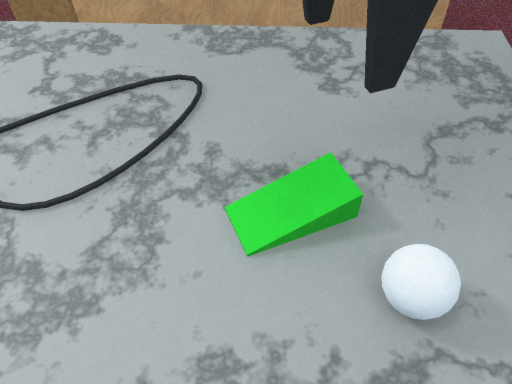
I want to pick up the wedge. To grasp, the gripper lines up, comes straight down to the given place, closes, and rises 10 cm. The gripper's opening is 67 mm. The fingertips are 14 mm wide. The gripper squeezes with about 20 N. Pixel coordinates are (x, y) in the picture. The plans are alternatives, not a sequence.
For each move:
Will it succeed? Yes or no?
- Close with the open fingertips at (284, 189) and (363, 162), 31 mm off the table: No
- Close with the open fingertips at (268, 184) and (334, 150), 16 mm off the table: No
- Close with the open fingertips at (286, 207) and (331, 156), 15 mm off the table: No
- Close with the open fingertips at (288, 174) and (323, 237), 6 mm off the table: Yes
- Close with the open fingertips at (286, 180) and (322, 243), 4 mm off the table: Yes
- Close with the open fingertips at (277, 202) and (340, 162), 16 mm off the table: No
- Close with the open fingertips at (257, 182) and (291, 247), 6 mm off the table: Yes
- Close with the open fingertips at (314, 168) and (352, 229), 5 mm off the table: Yes
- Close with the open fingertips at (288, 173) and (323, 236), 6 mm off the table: Yes
